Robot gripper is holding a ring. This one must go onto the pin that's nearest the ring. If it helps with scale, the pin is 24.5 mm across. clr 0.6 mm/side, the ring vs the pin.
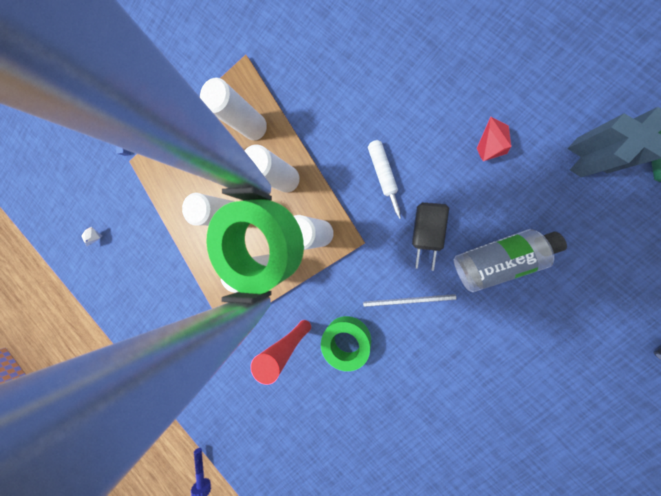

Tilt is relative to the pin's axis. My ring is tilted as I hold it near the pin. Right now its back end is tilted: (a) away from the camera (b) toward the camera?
a

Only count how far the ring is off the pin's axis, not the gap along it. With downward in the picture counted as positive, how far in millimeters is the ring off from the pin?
+5 mm

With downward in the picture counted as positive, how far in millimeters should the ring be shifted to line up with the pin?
-5 mm

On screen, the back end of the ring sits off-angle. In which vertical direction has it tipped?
Down

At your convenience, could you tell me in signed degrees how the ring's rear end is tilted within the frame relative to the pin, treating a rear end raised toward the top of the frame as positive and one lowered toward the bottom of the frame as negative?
-9°

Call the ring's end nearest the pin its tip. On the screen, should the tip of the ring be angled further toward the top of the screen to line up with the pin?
No
